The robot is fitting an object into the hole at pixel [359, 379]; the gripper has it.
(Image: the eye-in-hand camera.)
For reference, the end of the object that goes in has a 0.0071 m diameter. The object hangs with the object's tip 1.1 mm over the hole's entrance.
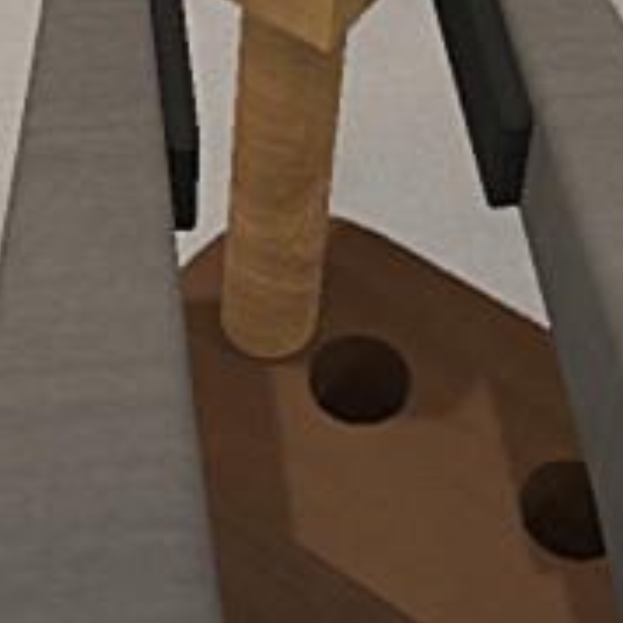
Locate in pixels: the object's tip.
(268, 316)

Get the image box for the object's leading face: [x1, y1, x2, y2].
[221, 276, 316, 357]

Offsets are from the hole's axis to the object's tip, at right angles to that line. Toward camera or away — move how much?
4 mm toward the camera.

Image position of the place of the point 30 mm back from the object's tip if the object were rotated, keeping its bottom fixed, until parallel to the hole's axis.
(292, 27)

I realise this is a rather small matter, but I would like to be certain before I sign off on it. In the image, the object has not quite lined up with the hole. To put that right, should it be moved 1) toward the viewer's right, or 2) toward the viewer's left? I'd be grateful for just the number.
1

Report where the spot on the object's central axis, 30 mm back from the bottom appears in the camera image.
(293, 27)
